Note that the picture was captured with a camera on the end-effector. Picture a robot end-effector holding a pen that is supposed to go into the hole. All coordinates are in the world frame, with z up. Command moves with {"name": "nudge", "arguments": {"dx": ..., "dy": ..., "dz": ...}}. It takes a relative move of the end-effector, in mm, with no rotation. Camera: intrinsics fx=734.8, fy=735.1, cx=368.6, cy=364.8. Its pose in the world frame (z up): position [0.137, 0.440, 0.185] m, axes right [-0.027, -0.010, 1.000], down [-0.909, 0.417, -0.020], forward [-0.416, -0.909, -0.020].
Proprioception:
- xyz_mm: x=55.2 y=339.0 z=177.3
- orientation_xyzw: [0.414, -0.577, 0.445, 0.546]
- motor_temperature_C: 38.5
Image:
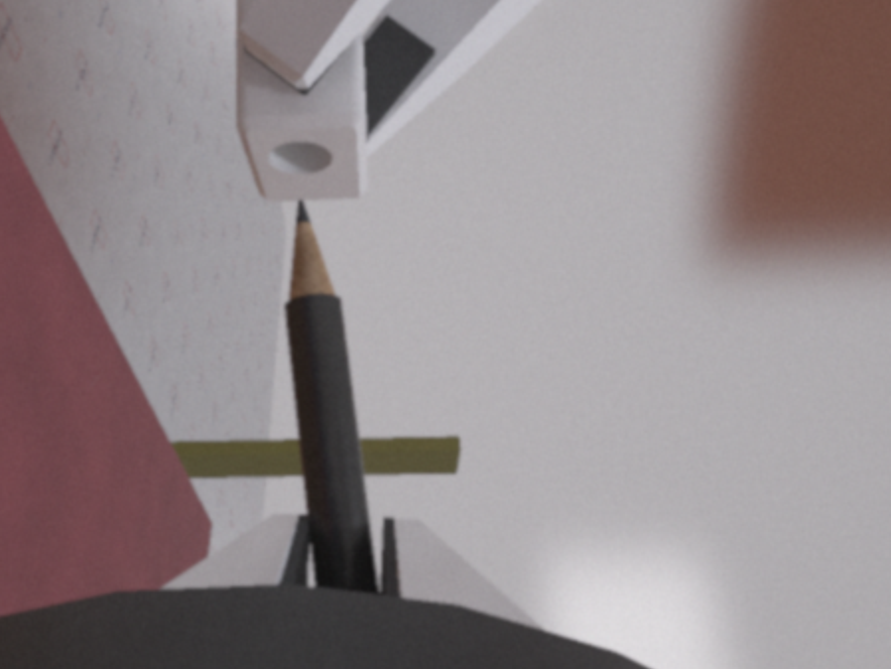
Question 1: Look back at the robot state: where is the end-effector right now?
x=55.2 y=339.0 z=177.3
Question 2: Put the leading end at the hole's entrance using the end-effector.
{"name": "nudge", "arguments": {"dx": 6.1, "dy": -10.6, "dz": -0.6}}
